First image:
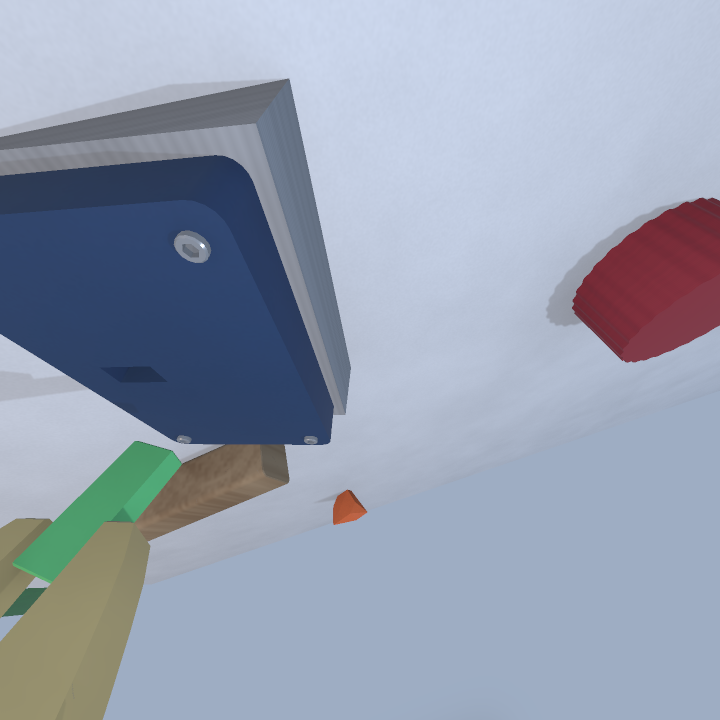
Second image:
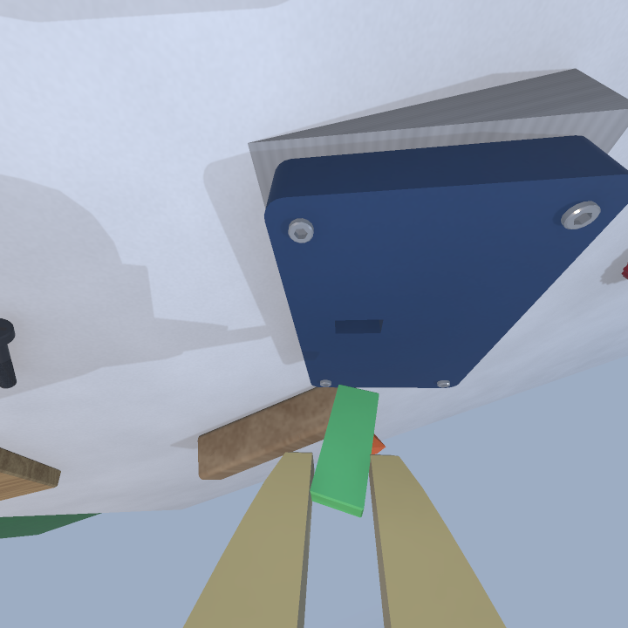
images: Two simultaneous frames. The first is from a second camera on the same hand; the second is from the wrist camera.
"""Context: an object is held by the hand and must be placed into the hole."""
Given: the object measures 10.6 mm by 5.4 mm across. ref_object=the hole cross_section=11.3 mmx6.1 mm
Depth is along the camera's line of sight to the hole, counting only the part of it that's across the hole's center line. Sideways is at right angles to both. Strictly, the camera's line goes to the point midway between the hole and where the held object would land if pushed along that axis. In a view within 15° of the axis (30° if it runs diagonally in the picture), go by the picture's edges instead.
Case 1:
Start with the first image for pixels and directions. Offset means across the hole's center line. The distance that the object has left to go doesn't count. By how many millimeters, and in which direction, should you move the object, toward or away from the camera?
12 mm toward the camera
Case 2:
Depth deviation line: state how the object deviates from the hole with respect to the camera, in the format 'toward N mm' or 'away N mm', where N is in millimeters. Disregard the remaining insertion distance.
away 12 mm
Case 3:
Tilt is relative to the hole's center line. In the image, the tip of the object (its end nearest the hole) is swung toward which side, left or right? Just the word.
right
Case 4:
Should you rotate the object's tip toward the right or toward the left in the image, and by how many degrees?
Toward the left, 20°
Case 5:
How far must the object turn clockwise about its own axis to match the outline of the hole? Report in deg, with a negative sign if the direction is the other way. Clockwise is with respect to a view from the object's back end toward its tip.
-1
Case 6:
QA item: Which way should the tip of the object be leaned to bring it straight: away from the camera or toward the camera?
The tip should be leaned 2° toward the camera.
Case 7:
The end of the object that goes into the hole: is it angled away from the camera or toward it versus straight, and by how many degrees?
Away from the camera, 2°
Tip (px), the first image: (159,451)
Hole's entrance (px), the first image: (134,374)
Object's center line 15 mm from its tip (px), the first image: (101,515)
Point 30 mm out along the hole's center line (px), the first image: (44,537)
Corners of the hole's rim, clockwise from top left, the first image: (99,367), (149,366), (167,381), (120,382)
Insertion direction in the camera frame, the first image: [0.04, -0.81, 0.58]
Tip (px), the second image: (358,393)
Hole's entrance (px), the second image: (358,327)
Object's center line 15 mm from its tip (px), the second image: (346,449)
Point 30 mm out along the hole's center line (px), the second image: (367,468)
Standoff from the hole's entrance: 11 mm
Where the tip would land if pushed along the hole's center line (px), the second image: (356,356)
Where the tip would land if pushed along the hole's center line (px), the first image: (177,408)
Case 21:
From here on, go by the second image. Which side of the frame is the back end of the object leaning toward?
Left
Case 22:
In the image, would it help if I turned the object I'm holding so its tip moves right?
No
